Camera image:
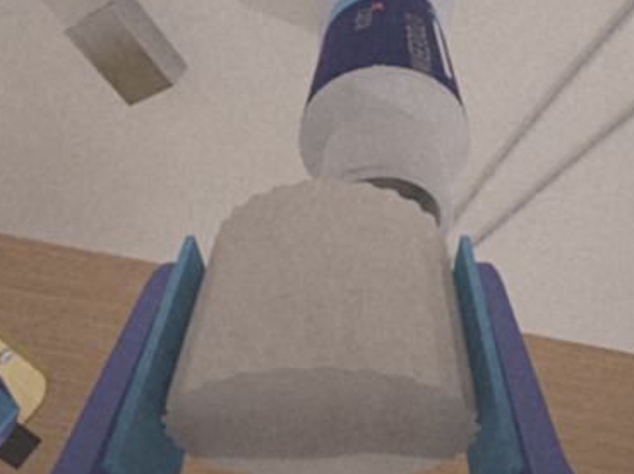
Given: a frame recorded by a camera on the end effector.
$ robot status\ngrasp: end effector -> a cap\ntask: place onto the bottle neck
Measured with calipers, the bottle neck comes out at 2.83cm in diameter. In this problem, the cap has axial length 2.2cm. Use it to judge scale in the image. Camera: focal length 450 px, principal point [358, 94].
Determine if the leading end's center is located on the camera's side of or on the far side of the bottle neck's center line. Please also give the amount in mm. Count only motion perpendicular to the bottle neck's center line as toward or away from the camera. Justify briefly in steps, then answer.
Leading end at [331, 258], bottle neck at [383, 219]
Gap along the axis ≈ 19.6 mm
Pushed straight on, it lands at [341, 172]
Its miss has a component of 45.1 px towards the camera
Scale that way ≈ 3.72 px/mm
Offset = 45.1 / 3.72 = 12.1 mm
Final answer: 12.1 mm to the camera's side
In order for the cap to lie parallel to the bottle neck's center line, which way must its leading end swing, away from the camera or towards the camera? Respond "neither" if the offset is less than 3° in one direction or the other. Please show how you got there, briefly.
Leading end at [331, 258]
20 mm back along its center line: [323, 410]
If it were straight, that would be at [315, 404]
The difference has a component of 6.5 px away from the camera
At about 4.19 px/mm, that's 6.5 / 4.19 = 1.6 mm
Its back end leans asin(1.6 / 20) = 5° that way, so its leading end points towards the camera
Final answer: Away
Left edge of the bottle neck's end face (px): [317, 215]
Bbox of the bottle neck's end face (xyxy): [317, 168, 451, 263]
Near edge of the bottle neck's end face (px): [388, 168]
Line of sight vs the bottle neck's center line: 47°
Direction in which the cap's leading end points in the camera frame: [0.00, -0.59, 0.81]
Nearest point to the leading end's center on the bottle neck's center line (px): [384, 309]
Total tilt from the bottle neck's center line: 5°
